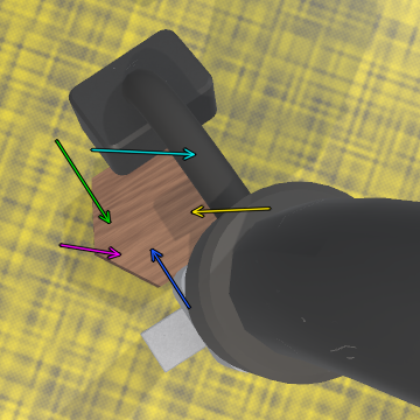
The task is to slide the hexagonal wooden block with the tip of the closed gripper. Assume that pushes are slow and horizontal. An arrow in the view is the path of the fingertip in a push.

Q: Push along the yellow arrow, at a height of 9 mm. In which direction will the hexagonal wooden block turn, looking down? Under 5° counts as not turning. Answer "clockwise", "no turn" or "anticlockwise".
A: no turn
